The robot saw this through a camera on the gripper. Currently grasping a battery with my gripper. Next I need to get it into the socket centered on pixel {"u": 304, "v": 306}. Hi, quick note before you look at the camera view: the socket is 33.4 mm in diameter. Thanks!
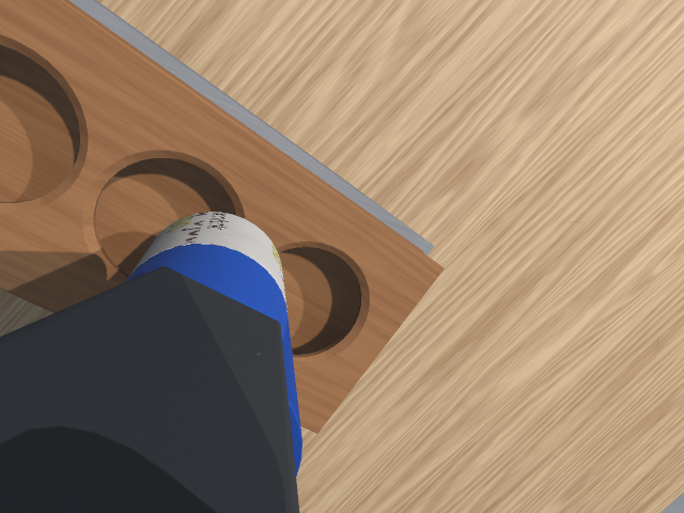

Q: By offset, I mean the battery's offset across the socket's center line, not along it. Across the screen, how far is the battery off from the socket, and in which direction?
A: 21.2 mm to the left
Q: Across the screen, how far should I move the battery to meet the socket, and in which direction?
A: 21.2 mm to the right
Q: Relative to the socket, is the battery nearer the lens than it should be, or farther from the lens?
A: Nearer
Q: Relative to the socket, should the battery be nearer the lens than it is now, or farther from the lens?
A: Farther
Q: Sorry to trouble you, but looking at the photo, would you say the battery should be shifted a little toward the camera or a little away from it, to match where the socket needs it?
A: away
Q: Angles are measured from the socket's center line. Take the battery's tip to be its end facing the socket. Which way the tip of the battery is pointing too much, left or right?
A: It points too much to the right.
